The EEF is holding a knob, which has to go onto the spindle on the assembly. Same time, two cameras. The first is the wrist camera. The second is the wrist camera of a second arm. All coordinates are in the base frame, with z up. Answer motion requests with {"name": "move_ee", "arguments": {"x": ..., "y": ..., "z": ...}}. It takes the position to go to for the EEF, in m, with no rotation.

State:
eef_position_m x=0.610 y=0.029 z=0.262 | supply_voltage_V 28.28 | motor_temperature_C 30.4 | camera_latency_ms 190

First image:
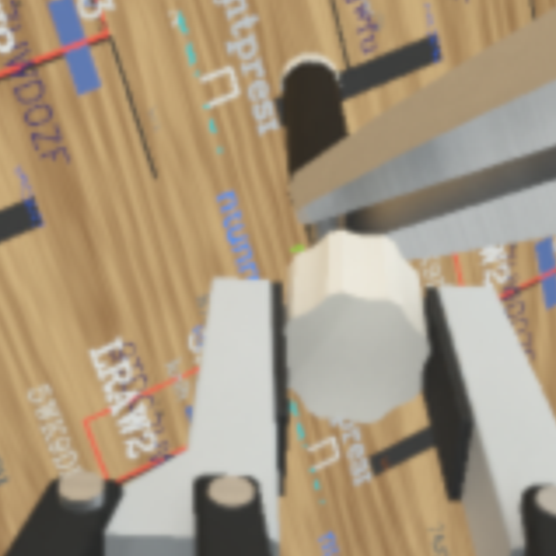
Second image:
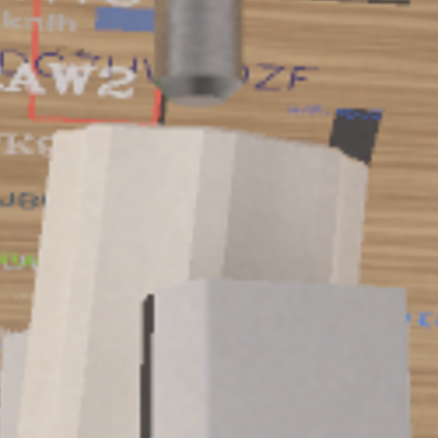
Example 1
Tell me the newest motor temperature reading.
30.4 C

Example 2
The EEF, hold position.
{"name": "move_ee", "arguments": {"x": 0.610, "y": 0.029, "z": 0.262}}
